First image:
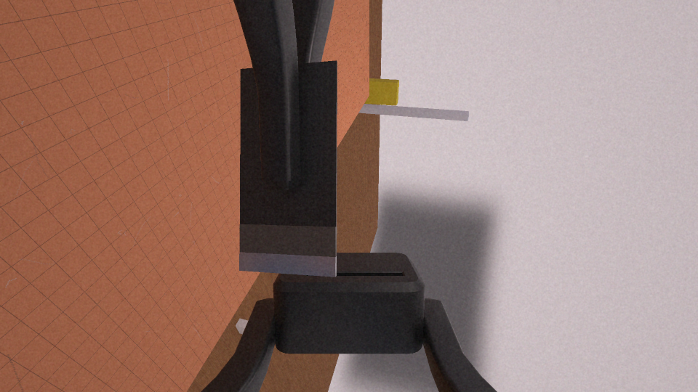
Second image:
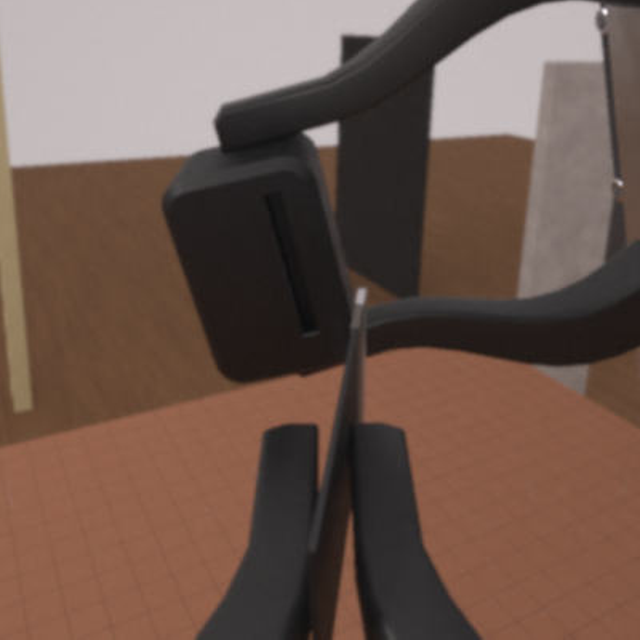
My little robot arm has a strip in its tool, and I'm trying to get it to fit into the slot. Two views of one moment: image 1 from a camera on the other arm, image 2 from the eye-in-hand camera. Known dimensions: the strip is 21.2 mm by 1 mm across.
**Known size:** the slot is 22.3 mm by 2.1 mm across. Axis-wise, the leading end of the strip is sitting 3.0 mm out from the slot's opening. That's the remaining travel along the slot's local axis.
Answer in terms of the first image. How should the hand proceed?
Tilt the strip's back end 8.4 degrees towards the camera, pivoting on its tip. Roll it 12.4 degrees counterclockwise, as seen from its back end. Shift the strip 15 mm right and 6 mm away from the camera. Then push it straight in.
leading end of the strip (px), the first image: (286, 273)
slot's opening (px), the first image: (354, 273)
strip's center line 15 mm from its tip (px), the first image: (286, 201)
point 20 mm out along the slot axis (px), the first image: (355, 188)
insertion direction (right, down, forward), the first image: [0.00, 0.99, 0.16]
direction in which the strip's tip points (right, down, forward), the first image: [-0.01, 1.00, 0.01]
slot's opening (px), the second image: (291, 267)
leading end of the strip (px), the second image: (362, 353)
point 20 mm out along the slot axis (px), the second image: (283, 343)
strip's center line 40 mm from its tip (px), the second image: (320, 608)
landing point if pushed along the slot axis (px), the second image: (361, 342)
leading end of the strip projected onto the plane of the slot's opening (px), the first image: (287, 286)
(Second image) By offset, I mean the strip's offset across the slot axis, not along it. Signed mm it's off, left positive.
-10 mm
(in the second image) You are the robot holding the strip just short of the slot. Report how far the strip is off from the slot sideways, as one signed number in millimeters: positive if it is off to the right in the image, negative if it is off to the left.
+10 mm
